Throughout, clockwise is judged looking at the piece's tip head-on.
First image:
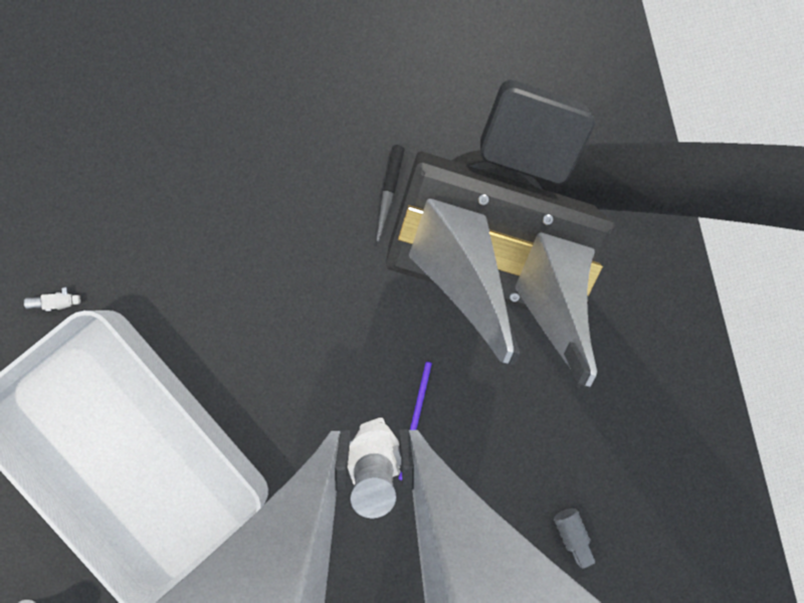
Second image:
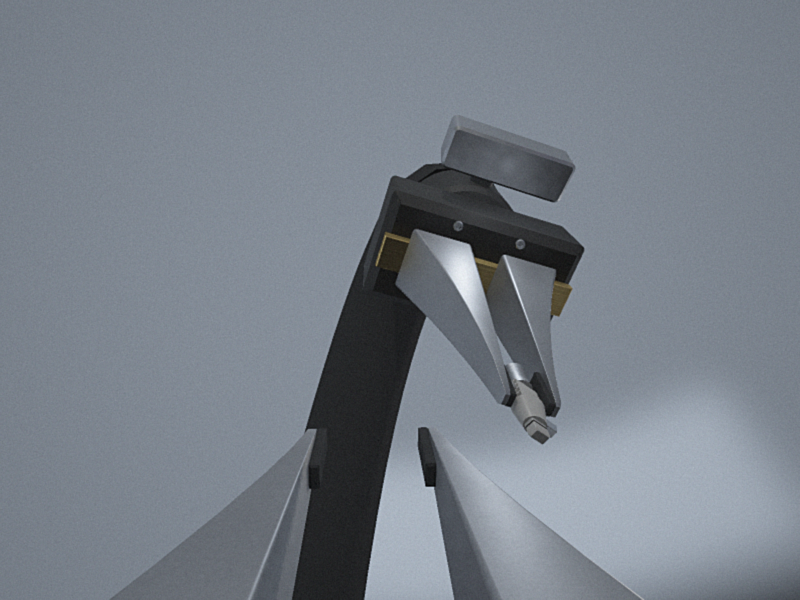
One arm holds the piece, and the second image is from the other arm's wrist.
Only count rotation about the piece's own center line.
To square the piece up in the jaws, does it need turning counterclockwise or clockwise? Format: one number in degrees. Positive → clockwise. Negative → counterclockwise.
-20
